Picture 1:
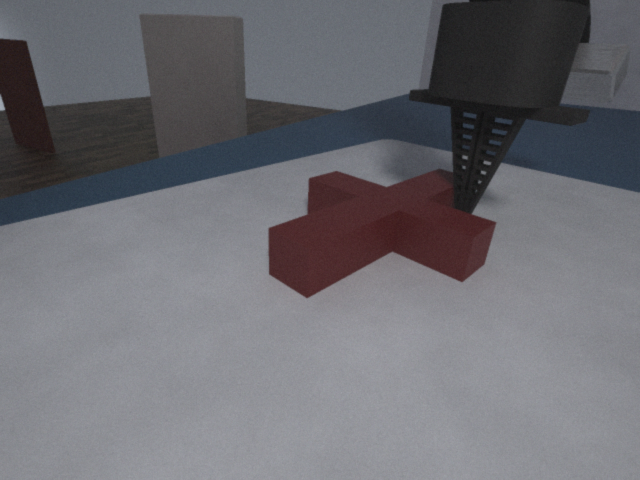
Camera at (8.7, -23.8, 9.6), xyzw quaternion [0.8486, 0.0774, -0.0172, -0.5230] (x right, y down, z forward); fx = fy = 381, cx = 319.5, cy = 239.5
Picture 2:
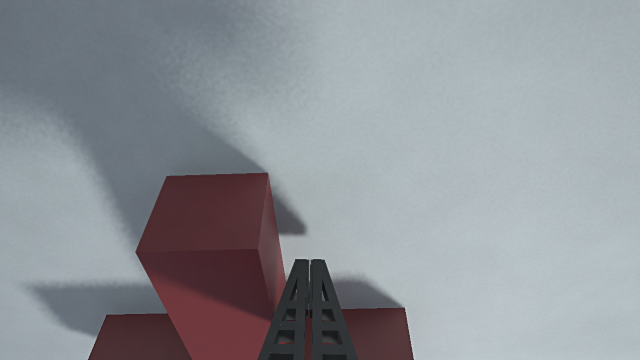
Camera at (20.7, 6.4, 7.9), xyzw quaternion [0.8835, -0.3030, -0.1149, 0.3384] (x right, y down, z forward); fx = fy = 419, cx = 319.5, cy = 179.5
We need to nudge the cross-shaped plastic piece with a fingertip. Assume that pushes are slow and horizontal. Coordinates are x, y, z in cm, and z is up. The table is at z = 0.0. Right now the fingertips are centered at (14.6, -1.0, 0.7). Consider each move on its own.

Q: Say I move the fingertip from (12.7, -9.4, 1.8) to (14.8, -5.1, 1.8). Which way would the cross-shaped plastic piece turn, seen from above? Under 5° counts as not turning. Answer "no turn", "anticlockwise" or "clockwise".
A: anticlockwise

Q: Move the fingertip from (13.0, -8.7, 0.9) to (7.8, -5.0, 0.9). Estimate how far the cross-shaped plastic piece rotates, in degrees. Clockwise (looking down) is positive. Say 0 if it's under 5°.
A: 23

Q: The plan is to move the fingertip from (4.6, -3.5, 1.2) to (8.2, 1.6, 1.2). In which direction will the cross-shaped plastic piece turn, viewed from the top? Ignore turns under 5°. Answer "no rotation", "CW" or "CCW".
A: CW

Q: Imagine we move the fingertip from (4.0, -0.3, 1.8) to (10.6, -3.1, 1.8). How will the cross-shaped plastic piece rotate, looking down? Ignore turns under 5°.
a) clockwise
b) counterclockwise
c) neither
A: a
